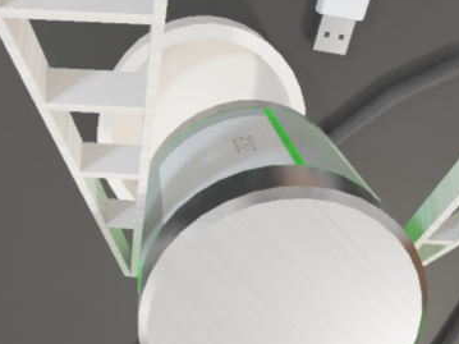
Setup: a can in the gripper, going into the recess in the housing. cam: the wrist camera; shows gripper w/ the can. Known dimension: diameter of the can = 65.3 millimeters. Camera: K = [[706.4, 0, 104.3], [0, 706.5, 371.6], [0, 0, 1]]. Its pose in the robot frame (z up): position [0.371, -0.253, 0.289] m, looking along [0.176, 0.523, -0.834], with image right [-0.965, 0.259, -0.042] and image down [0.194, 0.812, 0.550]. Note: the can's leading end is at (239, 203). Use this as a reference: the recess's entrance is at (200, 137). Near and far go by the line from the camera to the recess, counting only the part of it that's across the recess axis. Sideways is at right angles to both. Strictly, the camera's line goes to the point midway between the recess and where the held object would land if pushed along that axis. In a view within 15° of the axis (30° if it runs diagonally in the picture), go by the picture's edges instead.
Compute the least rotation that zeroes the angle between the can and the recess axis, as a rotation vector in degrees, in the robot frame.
[0, 0, 0]
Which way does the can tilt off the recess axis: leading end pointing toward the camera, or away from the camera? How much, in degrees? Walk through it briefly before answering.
Leading end at (239, 203)
50 mm back along its center line: (261, 269)
If it were straight, that would be at (261, 269)
The difference has a component of 0.0 px away from the camera
At about 3.37 px/mm, that's 0.0 / 3.37 = 0.0 mm
Its rear end leans asin(0.0 / 50) = 0° that way
Final answer: 0°
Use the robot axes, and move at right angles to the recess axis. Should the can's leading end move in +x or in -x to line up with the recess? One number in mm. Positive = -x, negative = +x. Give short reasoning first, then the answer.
Move right ≈ -6.2 mm, along [-0.99, -0.11, 0.00]
Move away from the camera ≈ -11.9 mm, along [-0.11, 0.99, 0.00]
x: -6.2 × -0.99 + -11.9 × -0.11 = 7.4 mm
Final answer: -7.4
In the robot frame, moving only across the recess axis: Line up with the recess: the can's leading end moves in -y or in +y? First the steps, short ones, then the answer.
Move right ≈ -6.2 mm, along [-0.99, -0.11, 0.00]
Move away from the camera ≈ -11.9 mm, along [-0.11, 0.99, 0.00]
y: -6.2 × -0.11 + -11.9 × 0.99 = -11.1 mm
Final answer: -y
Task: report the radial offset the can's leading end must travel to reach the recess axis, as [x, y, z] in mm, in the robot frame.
[7.4, -11.2, 0.0]
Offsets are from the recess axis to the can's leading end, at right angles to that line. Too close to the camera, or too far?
Too far.
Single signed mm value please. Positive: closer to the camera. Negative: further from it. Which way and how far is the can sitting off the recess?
-11.9
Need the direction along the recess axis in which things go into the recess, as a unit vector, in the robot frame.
[0.00, 0.00, -1.00]
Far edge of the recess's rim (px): (225, 219)
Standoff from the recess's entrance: 44.5 mm
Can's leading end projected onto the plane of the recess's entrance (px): (225, 161)
